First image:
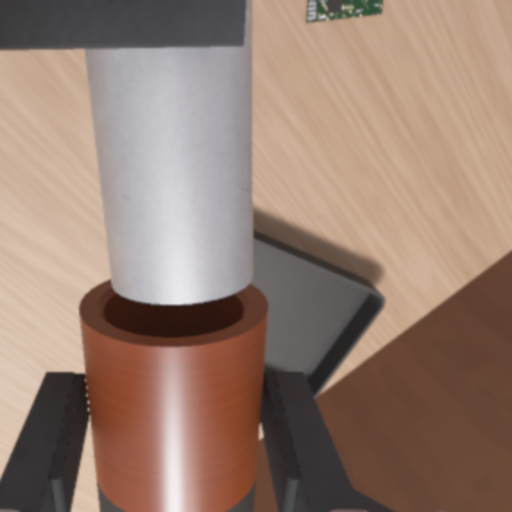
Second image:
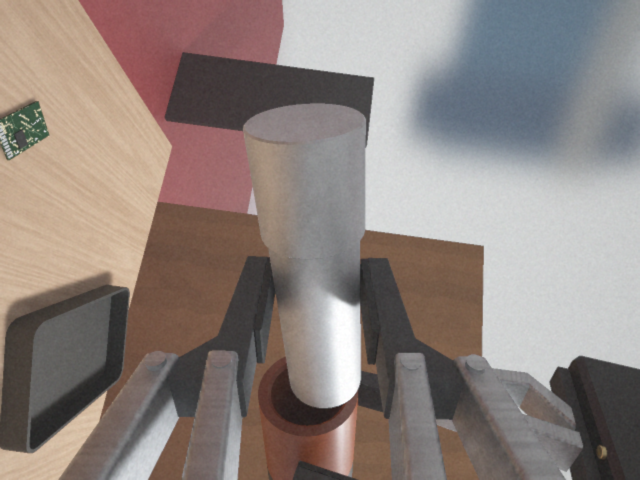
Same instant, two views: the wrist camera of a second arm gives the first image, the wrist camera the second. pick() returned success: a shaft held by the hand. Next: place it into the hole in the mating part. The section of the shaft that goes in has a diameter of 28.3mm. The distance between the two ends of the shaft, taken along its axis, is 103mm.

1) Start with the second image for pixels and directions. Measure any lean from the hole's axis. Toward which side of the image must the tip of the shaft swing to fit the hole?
Left

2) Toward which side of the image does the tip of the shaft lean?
Right

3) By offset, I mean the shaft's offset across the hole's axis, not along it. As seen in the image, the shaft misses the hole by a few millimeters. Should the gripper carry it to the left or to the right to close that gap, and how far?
To the left, 6.9 mm

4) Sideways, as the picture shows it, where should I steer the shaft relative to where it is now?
Further left

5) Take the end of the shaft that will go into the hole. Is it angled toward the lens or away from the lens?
Away from the lens
